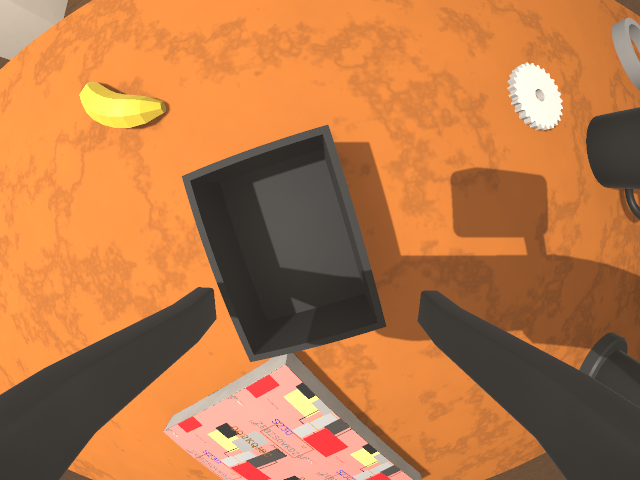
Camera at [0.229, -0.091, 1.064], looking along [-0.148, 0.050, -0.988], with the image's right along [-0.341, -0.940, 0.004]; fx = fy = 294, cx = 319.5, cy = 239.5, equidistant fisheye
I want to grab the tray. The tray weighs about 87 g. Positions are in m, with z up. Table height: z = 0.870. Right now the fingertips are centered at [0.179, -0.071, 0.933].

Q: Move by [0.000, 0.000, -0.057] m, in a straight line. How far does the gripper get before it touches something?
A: About 0.012 m

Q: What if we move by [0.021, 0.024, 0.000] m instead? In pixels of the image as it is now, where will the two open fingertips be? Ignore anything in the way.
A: [161, 281] and [361, 288]

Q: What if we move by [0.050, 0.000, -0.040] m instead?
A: [206, 206] and [374, 208]
